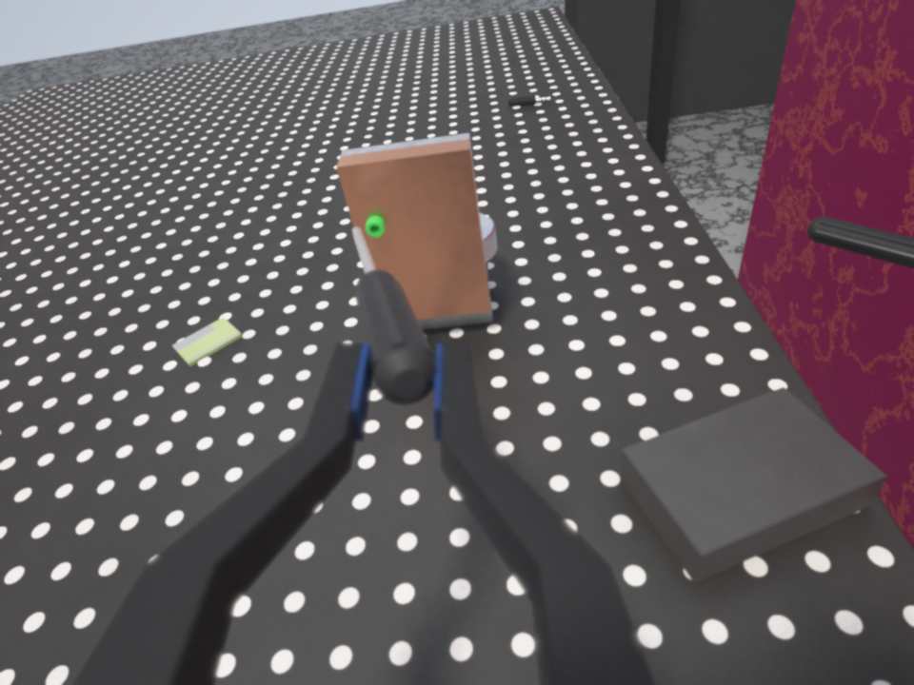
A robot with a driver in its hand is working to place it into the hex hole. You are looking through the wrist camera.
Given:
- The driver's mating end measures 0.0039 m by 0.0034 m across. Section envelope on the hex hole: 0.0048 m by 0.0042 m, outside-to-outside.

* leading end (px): (356, 230)
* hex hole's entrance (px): (374, 229)
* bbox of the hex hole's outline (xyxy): [369, 224, 380, 234]
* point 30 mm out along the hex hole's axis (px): (366, 267)
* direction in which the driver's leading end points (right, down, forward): [-0.23, -0.39, 0.89]
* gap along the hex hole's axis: 13 mm
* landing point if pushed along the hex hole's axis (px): (360, 215)
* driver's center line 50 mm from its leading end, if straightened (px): (338, 303)

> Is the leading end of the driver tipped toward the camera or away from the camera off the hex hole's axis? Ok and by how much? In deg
away, 20°

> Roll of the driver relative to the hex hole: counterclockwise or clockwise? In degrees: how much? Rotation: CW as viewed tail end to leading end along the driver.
Hard to tell from this view: probably between 14° clockwise and 17° counterclockwise. A closer look or another angle would help.

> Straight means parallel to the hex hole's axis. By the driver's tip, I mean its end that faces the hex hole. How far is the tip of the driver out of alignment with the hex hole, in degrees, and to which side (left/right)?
8 degrees, left

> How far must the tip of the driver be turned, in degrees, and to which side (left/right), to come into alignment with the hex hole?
8 degrees, right

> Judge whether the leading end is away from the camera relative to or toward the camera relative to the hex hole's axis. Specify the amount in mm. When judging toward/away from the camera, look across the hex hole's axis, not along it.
toward, 5 mm

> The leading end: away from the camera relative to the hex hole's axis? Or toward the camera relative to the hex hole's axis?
toward
